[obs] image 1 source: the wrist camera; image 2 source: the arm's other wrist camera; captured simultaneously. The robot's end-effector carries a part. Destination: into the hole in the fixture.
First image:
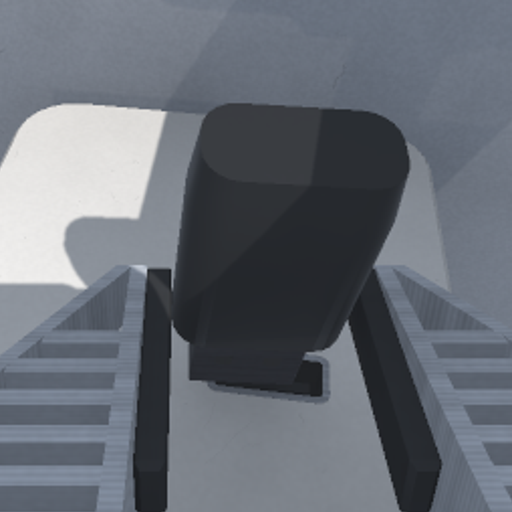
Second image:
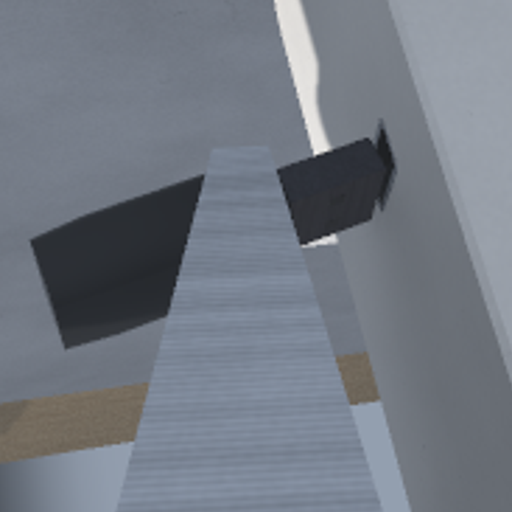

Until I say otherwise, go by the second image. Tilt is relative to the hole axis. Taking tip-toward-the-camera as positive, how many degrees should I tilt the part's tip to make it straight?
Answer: 8 degrees
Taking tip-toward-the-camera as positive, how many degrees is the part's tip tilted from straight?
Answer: -8 degrees
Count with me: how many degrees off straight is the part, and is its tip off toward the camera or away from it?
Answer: 8 degrees, away from the camera.
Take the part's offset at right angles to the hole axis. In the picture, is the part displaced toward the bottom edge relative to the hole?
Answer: Yes
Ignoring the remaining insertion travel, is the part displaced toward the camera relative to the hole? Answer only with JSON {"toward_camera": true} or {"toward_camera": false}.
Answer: {"toward_camera": false}
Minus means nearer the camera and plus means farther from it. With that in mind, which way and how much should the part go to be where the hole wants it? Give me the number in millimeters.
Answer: -3.2 mm
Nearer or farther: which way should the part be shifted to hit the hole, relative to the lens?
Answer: Nearer
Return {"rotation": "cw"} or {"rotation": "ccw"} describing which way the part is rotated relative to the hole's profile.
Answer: {"rotation": "ccw"}
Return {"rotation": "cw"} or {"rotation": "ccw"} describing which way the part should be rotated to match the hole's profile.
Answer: {"rotation": "cw"}
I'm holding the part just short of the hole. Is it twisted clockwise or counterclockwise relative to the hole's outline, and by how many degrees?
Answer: Counterclockwise, 7 degrees.
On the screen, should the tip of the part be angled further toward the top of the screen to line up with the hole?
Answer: No
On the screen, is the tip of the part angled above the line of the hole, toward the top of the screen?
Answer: Yes
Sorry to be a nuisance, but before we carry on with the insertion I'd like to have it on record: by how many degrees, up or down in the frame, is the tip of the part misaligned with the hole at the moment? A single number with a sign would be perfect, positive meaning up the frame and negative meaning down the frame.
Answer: +7°
